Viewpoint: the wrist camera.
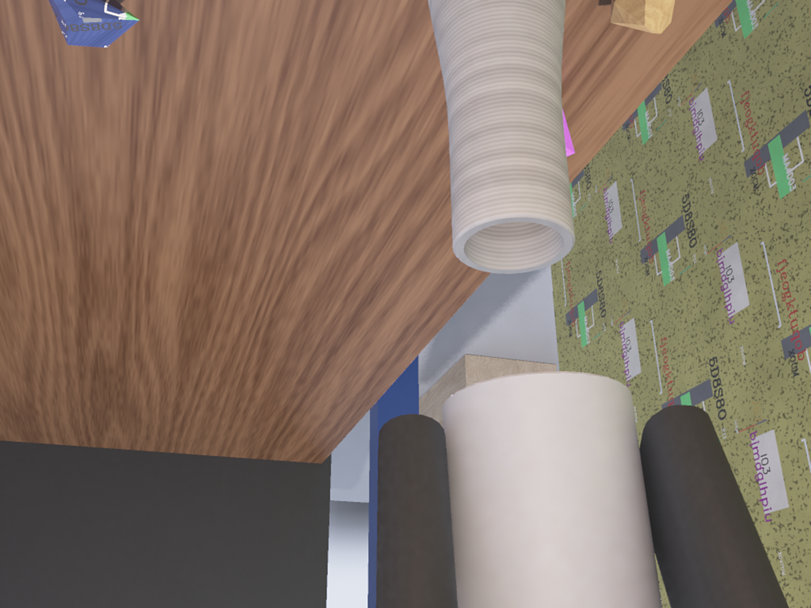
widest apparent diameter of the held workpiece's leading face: 189 px
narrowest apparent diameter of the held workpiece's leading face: 56 px
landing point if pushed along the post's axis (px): [524, 244]
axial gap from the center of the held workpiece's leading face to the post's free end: 20.1 mm

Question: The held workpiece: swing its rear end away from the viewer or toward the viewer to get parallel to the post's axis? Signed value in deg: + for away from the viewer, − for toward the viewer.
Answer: -1

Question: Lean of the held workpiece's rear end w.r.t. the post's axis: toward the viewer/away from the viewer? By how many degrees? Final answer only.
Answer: away, 1°
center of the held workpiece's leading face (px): [535, 402]
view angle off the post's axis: 61°

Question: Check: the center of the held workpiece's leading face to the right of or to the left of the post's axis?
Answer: right

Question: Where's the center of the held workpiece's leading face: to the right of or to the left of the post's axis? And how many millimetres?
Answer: right, 1.3 mm
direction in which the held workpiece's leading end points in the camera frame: [-0.03, -0.91, 0.41]
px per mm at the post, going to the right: 8.3
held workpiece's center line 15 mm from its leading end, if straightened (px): [545, 539]
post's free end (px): [513, 247]
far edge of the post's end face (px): [515, 274]
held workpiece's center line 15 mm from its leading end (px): [548, 540]

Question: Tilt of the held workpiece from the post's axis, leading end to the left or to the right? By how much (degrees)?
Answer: left, 1°
